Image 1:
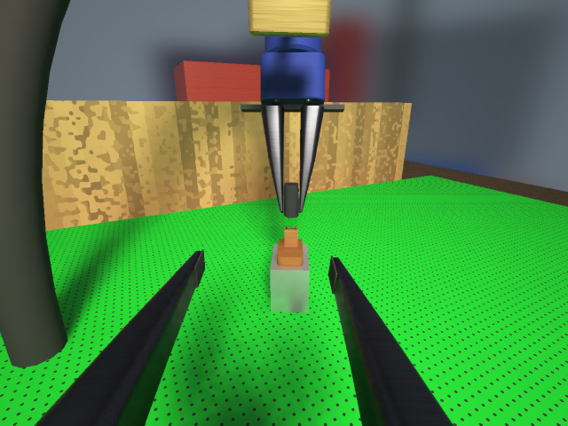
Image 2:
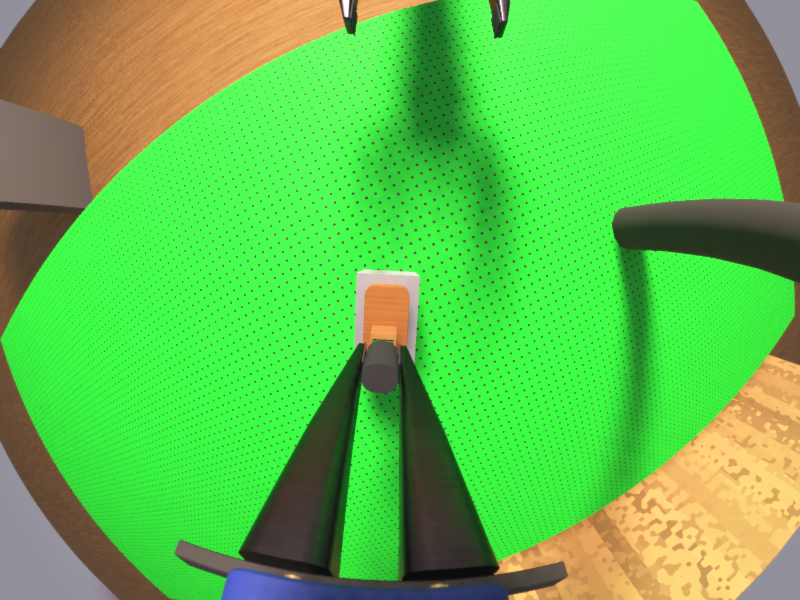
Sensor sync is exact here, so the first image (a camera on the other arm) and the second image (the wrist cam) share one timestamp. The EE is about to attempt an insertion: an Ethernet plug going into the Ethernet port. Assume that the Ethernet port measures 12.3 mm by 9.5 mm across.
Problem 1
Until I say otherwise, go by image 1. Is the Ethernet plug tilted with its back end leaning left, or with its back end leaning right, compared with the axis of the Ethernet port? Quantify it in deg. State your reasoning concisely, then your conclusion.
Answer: Tip at x=291, y=227
50 mm back along its center line: x=291, y=186
If it were straight, that would be at x=291, y=186
The difference has a component of 0.0 px left
At about 0.9 px/mm, that's 0.0 / 0.9 = 0.0 mm
Its back end leans asin(0.0 / 50) = 0° that way
Answer: 0°
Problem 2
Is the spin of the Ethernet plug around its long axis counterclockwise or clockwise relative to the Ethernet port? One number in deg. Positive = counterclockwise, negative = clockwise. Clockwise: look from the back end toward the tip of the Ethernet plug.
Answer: 0
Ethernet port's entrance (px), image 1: x=291, y=227
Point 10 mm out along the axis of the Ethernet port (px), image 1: x=291, y=219
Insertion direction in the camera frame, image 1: [0.00, 0.94, 0.34]
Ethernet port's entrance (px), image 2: x=382, y=345
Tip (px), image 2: x=383, y=345
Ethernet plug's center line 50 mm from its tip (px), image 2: x=379, y=376
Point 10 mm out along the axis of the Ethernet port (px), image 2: x=382, y=350
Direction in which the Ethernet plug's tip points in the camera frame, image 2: [-0.02, -0.13, 0.99]
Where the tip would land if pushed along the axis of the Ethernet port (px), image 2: x=383, y=345
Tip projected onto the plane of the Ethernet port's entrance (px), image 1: x=291, y=227
